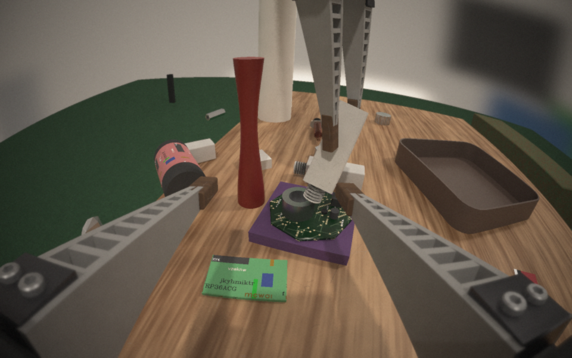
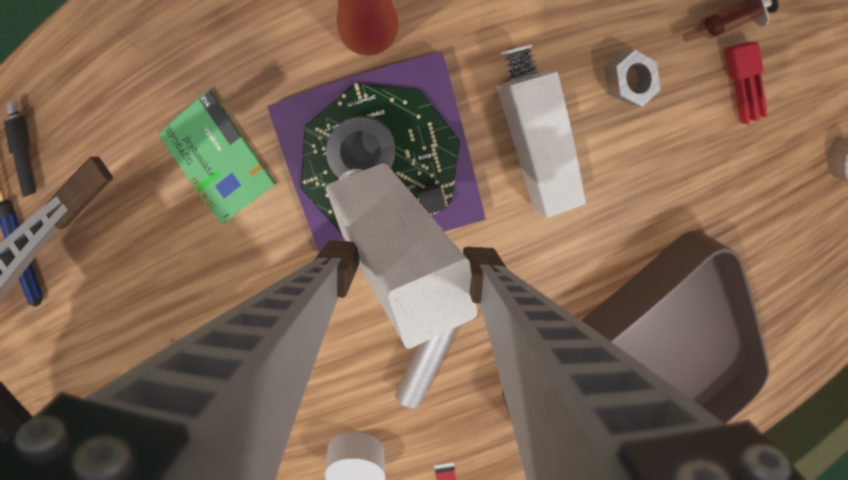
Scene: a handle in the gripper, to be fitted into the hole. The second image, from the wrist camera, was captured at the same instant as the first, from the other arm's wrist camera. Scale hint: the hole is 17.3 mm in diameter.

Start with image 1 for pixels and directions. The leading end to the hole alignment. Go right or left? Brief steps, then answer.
Leading end at (311, 198), hole at (298, 196)
Gap along the axis ≈ 5.0 mm
Pushed straight in, it lands at (311, 203)
Its miss has a component of 12.9 px right
Scale that way ≈ 1.2 px/mm
Offset = 12.9 / 1.2 = 10.8 mm
Answer: Left
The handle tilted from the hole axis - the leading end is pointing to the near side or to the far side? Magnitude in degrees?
Near side, 12 degrees
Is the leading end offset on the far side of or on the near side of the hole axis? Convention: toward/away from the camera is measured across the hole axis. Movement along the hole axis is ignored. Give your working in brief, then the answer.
Leading end at (311, 198), hole at (298, 196)
Gap along the axis ≈ 5.0 mm
Pushed straight in, it lands at (311, 203)
Its miss has a component of 5.9 px to the near side
Scale that way ≈ 0.7 px/mm
Offset = 5.9 / 0.7 = 8.4 mm
Answer: Near side
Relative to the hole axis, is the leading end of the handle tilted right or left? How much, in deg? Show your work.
Leading end at (311, 198)
50 mm back along its center line: (338, 142)
If it were straight, that would be at (318, 141)
The difference has a component of 20.9 px right
At about 1.36 px/mm, that's 20.9 / 1.36 = 15.4 mm
Its tail end leans asin(15.4 / 50) = 18° that way, so its leading end points left
Answer: Left, 18 degrees
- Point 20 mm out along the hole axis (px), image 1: (300, 176)
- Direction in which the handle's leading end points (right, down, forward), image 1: [-0.36, 0.86, 0.35]
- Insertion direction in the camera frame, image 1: [-0.04, 0.85, 0.52]
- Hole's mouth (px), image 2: (360, 151)
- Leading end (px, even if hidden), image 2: (354, 186)
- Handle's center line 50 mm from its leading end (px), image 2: (396, 247)
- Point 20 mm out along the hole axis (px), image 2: (358, 159)
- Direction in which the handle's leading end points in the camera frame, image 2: [-0.40, -0.49, 0.78]
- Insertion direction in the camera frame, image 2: [-0.10, -0.34, 0.93]
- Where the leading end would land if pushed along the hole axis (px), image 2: (354, 183)
